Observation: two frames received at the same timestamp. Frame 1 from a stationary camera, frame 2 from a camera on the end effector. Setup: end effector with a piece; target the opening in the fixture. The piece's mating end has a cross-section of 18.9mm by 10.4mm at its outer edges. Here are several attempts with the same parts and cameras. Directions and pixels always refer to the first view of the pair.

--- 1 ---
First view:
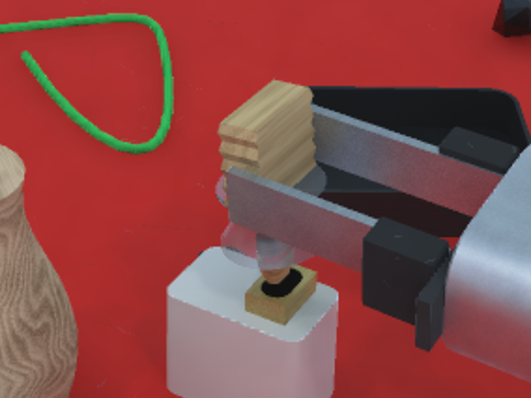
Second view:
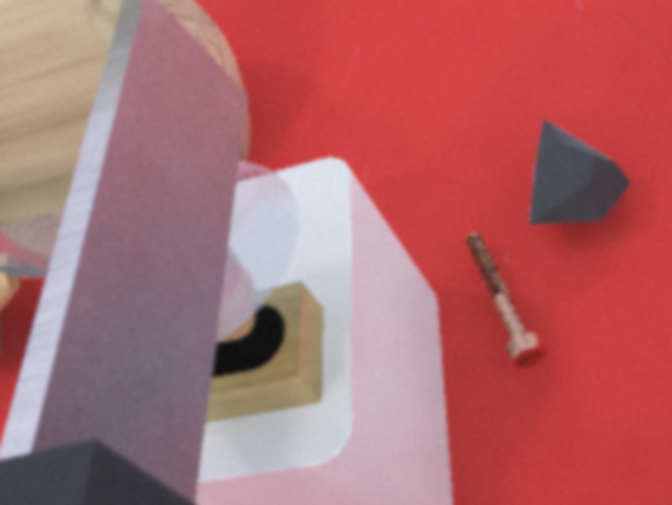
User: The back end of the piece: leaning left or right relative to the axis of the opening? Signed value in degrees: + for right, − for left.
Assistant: -5
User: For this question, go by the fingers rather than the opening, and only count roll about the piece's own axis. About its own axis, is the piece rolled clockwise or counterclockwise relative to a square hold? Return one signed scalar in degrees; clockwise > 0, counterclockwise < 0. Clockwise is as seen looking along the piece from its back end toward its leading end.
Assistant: -1
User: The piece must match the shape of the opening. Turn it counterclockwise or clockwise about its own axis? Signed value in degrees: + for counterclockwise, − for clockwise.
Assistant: 2
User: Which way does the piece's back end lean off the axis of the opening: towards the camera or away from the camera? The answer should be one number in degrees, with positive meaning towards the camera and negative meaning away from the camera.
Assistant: -3
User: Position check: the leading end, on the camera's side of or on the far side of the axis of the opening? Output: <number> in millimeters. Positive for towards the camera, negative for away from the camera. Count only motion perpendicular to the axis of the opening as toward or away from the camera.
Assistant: -0.8

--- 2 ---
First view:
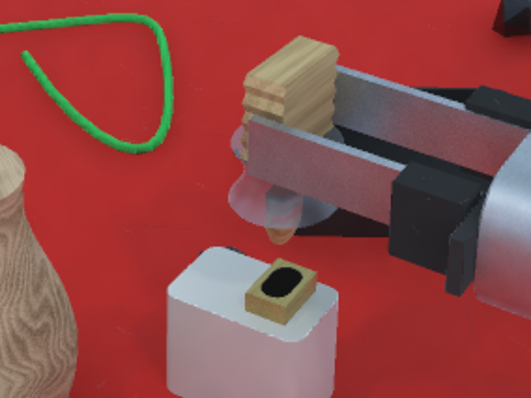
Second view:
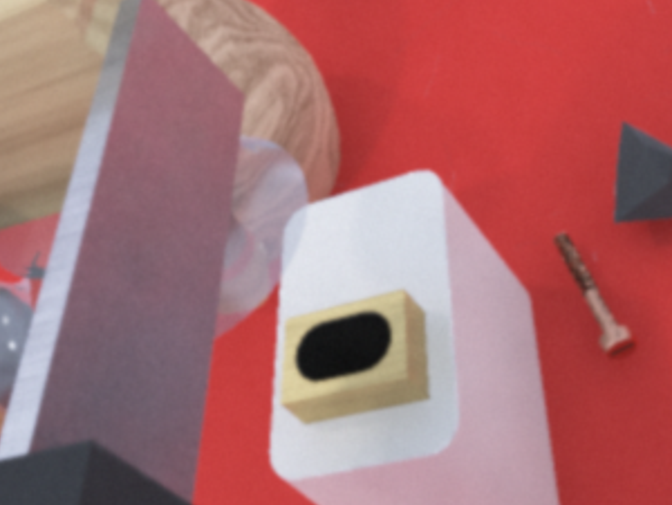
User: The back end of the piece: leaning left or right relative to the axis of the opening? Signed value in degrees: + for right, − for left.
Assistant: 1
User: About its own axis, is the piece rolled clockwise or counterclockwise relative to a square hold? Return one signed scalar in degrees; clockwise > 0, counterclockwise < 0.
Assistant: 0
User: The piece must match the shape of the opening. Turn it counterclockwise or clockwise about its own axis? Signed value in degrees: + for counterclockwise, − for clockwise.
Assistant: 1
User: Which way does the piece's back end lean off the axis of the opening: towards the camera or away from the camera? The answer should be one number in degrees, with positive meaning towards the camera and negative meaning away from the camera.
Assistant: -2
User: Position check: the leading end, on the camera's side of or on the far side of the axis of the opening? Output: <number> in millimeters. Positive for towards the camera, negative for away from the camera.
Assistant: 6.1

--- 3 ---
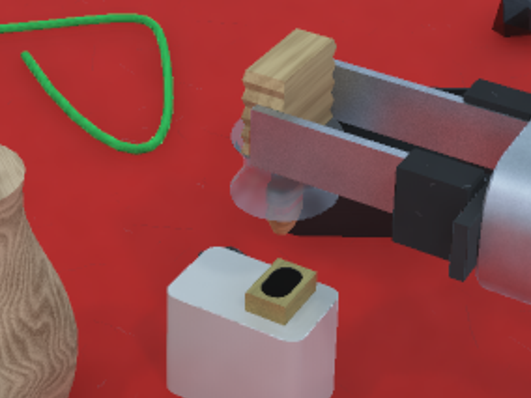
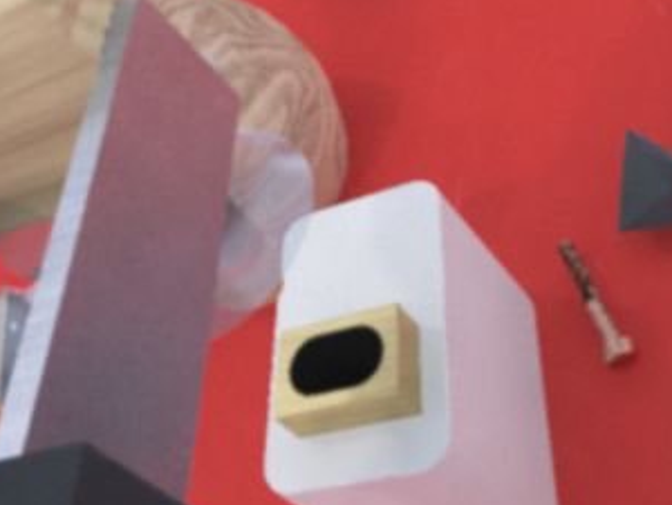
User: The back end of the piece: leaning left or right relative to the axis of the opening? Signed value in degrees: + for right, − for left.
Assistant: 0
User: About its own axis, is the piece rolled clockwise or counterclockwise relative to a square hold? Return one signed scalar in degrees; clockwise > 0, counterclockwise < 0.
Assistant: 0
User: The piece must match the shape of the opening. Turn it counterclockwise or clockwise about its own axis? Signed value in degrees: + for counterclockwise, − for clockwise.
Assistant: 0
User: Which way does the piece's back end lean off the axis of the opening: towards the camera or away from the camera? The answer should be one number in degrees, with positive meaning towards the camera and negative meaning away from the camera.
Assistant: 0
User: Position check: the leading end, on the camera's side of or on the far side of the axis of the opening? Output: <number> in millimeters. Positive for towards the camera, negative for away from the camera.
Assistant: 0.0
